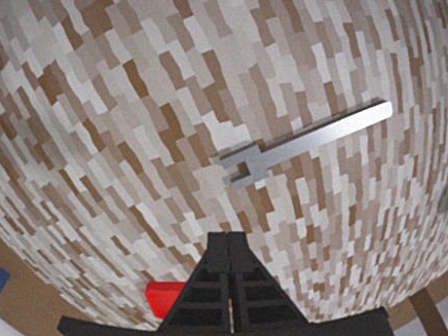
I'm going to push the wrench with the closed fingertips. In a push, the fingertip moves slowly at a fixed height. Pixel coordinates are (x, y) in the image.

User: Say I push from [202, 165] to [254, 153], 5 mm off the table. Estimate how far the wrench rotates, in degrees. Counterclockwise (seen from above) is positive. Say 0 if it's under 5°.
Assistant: 0
